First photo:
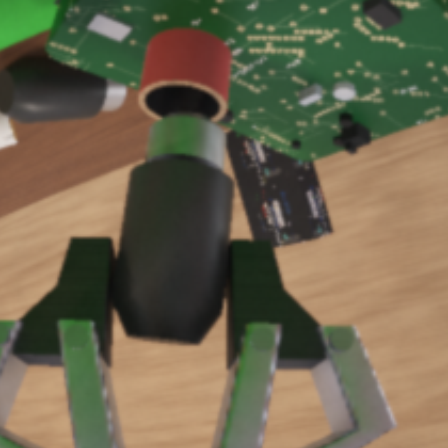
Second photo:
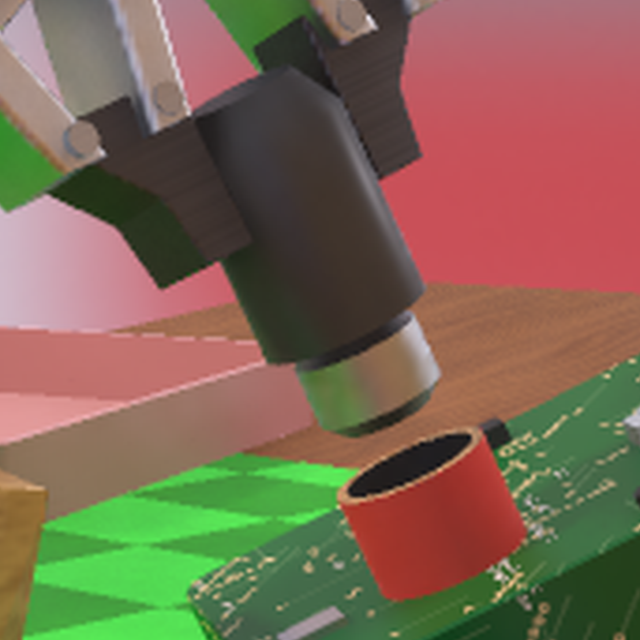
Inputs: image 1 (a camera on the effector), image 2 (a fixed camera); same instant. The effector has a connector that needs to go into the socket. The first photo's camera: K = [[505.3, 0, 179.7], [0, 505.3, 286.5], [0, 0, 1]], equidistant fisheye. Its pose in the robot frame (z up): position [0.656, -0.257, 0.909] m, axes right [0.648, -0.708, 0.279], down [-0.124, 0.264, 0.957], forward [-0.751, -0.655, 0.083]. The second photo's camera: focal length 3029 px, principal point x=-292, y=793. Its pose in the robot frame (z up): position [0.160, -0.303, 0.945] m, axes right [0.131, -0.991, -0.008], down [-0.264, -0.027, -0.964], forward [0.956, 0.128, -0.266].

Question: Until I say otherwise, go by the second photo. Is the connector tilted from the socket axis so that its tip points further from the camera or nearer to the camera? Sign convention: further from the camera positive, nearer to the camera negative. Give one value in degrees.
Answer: 0
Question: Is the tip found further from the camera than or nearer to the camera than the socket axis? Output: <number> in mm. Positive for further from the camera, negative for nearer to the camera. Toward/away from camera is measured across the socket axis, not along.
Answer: 3.3
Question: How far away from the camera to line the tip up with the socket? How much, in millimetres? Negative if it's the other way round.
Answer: -3.3
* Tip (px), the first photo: x=189, y=125
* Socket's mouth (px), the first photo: x=182, y=104
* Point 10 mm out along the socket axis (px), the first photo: x=177, y=141
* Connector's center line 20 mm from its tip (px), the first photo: x=178, y=207
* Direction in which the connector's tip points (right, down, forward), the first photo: [0.11, -0.98, 0.17]
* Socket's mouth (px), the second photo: x=409, y=465
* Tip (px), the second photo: x=387, y=416
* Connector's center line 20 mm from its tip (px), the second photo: x=327, y=285
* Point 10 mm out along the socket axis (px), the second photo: x=378, y=400
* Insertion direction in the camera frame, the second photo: [0.46, 0.85, 0.24]
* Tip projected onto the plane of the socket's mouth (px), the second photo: x=407, y=459
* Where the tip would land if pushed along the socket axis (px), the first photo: x=192, y=100
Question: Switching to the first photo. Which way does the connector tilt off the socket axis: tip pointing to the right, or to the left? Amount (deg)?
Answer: 0°
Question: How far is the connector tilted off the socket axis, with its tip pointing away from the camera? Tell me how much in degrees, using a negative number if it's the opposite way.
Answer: 0
